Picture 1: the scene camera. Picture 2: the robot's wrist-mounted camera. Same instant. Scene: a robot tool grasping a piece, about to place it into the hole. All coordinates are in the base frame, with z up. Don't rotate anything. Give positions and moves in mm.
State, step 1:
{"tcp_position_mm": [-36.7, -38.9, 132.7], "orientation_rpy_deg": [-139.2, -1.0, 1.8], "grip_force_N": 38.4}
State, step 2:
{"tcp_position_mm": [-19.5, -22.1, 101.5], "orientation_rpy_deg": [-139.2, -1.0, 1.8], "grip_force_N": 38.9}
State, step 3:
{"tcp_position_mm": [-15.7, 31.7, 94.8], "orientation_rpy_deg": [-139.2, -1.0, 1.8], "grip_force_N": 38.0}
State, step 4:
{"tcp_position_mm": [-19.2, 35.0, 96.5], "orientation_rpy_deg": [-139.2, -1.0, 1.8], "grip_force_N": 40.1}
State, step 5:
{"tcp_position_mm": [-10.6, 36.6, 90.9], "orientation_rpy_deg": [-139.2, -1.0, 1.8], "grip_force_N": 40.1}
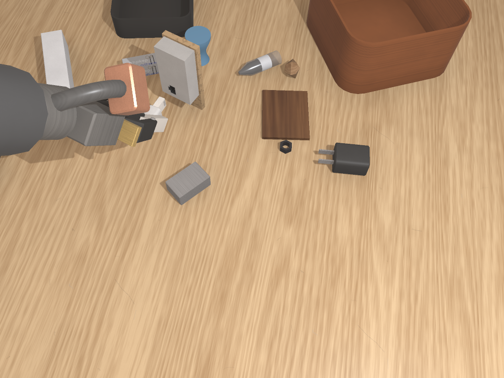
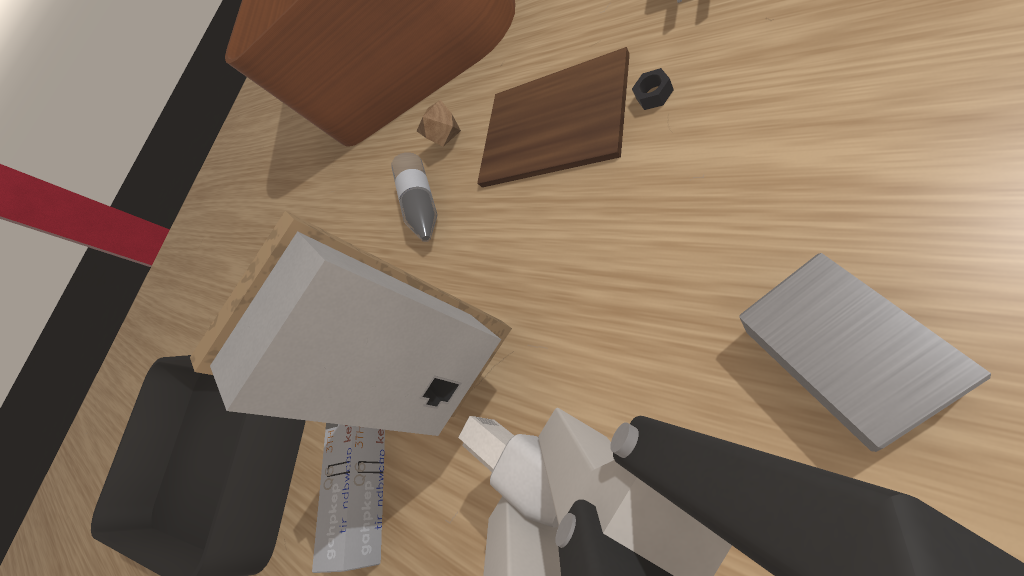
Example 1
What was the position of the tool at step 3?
[-15.7, 31.7, 94.8]
